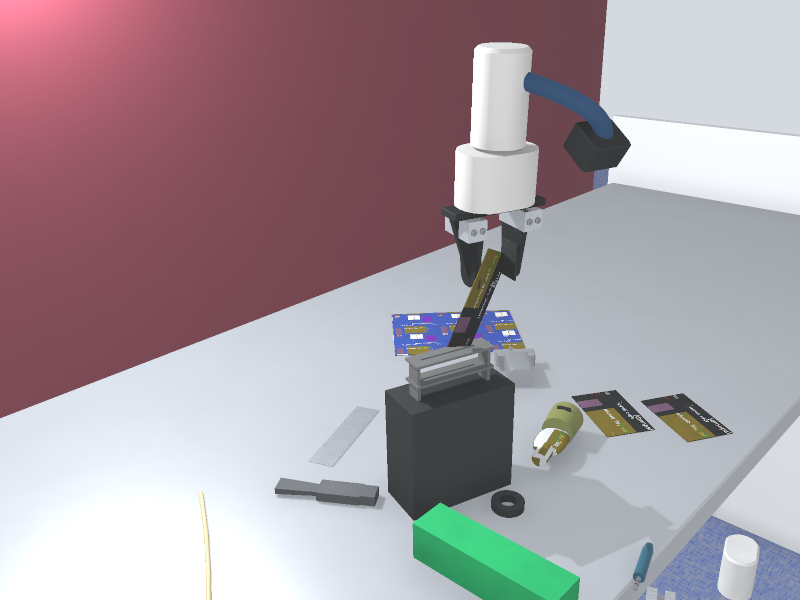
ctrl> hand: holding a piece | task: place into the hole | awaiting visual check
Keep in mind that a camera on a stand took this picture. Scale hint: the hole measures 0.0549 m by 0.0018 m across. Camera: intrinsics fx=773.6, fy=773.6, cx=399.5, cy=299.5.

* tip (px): [459, 346]
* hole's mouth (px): [448, 352]
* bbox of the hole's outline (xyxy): [421, 344, 475, 360]
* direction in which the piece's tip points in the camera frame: [-0.37, 0.92, 0.13]
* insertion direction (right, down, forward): [0.02, 0.92, 0.39]
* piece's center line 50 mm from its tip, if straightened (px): [459, 291]
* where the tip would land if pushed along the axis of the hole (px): [459, 359]
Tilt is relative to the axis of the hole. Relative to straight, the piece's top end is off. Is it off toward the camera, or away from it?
away
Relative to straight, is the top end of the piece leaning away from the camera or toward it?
It leans 16.2 degrees away from the camera.
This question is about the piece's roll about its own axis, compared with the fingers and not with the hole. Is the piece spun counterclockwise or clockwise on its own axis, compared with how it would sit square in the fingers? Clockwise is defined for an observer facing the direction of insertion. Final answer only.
counterclockwise
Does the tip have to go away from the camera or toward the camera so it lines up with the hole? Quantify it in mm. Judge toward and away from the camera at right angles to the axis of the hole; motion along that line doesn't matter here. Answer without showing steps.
away, 13.0 mm
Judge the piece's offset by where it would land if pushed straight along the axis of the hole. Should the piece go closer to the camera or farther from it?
Farther
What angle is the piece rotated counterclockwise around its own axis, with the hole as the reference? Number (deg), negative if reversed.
31.6
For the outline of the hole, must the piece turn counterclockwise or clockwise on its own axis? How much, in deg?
clockwise, 31.6 degrees
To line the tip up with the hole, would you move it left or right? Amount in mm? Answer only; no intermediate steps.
left, 9.1 mm
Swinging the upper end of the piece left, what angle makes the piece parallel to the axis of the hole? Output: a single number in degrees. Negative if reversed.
22.0
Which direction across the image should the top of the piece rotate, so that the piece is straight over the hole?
Left
